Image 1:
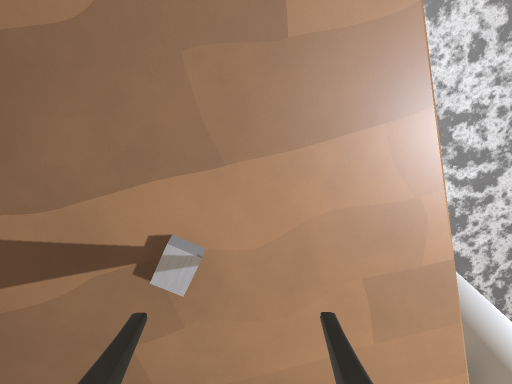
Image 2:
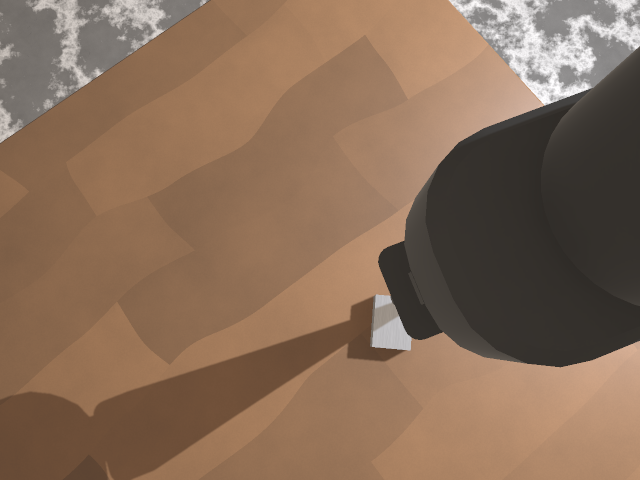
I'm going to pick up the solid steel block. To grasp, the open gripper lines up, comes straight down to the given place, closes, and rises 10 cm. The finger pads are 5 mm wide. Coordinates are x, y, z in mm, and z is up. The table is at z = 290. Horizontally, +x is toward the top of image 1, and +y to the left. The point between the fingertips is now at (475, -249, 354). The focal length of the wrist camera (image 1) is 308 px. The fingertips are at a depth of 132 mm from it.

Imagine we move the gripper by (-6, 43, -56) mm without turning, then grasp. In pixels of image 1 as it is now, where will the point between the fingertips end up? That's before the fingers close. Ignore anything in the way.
(168, 259)

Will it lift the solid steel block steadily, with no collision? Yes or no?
Yes

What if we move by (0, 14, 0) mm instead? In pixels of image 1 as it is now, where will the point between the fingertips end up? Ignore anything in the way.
(201, 316)

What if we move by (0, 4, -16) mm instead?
(227, 292)

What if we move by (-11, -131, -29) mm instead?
(486, 295)

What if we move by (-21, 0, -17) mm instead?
(236, 326)
